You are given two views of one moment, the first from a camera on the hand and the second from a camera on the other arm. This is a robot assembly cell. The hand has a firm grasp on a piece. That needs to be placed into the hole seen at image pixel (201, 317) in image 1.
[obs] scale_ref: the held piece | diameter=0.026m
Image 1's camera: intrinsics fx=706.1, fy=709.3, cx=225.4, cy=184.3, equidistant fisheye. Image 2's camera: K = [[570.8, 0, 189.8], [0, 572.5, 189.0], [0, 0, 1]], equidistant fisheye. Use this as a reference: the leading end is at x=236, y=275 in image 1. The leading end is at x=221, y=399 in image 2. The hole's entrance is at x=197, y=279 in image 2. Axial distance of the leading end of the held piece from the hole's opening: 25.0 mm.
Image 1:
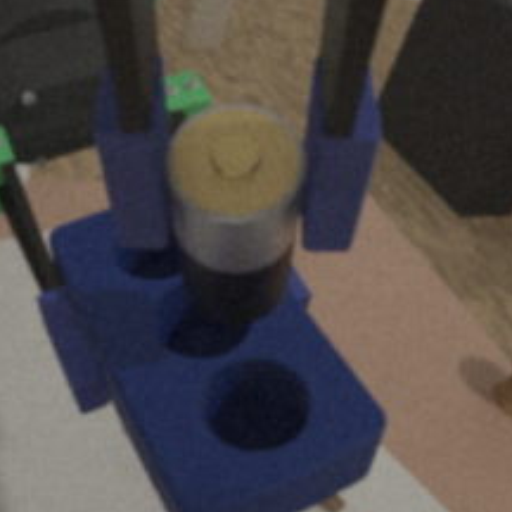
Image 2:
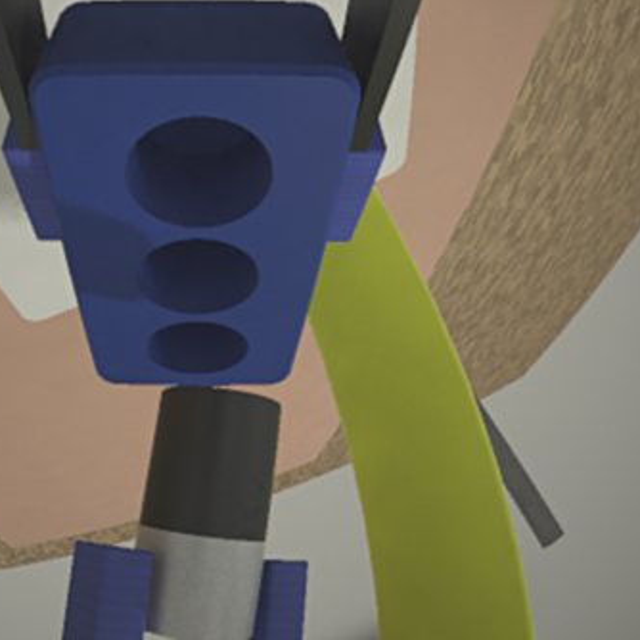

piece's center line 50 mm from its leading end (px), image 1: x=235, y=158
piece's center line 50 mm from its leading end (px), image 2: x=186, y=628
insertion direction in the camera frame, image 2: [0.01, -0.69, 0.73]
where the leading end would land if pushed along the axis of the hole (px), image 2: x=219, y=305
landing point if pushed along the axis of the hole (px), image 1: x=235, y=336

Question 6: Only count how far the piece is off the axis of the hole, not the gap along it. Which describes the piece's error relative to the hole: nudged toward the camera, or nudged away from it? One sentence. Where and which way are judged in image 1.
It's nudged toward the camera.

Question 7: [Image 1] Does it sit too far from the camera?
No.

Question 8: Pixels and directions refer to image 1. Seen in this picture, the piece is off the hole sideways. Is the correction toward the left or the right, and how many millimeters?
Toward the left, 9.1 mm

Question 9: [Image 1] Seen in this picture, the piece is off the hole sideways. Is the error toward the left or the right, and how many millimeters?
Toward the right, 9.1 mm

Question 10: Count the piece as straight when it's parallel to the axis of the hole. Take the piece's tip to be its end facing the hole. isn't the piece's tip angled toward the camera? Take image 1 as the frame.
no

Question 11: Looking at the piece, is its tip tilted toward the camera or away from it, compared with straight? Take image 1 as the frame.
away

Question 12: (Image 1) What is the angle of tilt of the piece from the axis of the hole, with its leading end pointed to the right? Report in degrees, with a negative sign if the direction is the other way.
1.0

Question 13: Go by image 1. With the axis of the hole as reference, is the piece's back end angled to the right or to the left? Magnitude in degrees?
left, 1.0 degrees
